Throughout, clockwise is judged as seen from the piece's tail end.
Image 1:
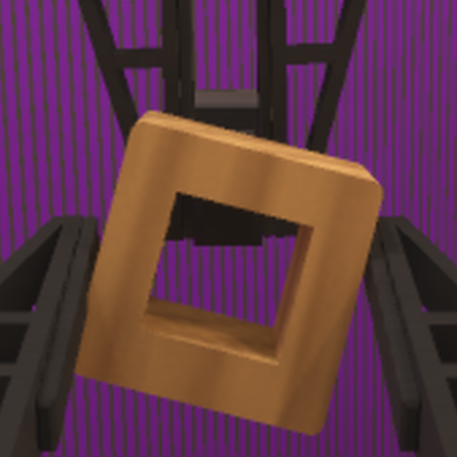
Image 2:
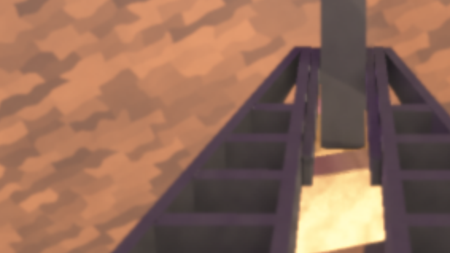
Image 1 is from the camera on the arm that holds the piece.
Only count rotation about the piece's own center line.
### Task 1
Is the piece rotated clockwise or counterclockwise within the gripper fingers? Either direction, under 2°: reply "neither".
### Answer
Clockwise
